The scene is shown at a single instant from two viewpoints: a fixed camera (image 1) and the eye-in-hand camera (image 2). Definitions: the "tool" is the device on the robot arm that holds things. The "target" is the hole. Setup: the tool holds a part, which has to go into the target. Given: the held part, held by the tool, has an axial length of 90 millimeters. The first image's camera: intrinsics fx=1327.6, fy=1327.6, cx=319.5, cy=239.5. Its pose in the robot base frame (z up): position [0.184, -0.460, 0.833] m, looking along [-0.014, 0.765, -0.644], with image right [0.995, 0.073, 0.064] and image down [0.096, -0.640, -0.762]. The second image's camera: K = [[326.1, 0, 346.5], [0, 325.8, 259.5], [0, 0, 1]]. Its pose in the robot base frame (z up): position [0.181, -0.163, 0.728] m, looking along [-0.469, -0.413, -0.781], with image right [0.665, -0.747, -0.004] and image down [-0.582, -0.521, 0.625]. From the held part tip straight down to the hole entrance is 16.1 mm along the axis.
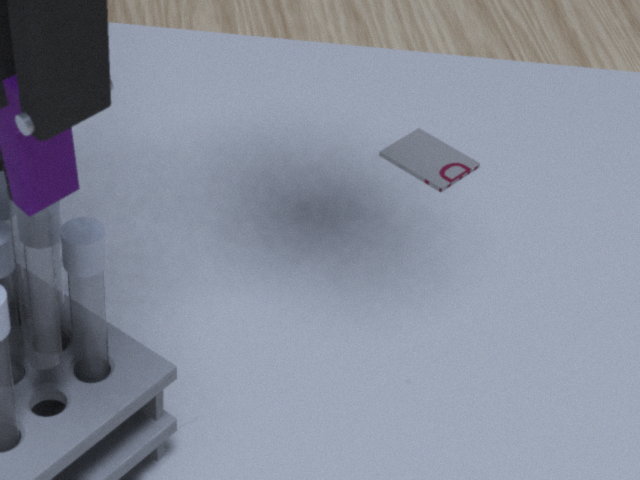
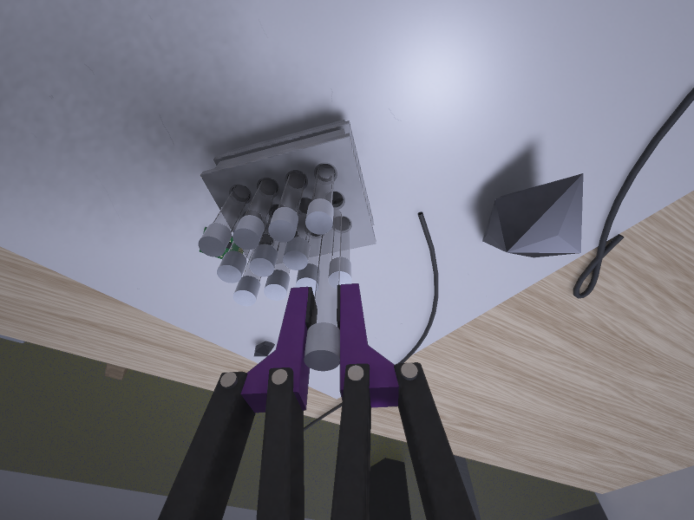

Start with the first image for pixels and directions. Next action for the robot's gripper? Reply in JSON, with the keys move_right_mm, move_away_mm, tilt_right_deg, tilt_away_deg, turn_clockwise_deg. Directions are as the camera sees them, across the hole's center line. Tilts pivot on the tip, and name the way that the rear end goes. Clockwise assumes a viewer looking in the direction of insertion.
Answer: {"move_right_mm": -0.1, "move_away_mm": -0.1, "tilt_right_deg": 0, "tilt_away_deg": 0, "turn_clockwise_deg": 0}
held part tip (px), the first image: (44, 357)
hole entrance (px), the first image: (47, 399)
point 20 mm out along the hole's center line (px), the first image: (42, 347)
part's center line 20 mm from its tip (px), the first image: (38, 302)
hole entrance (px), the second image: (334, 200)
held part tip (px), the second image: (333, 214)
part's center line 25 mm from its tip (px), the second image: (331, 242)
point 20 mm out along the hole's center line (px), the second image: (332, 219)
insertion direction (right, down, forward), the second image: [0.00, -0.62, 0.78]
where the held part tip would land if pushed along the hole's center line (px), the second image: (334, 200)
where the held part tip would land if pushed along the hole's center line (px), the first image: (48, 399)

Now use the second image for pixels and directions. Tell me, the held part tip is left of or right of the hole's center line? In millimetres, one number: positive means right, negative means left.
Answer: 0
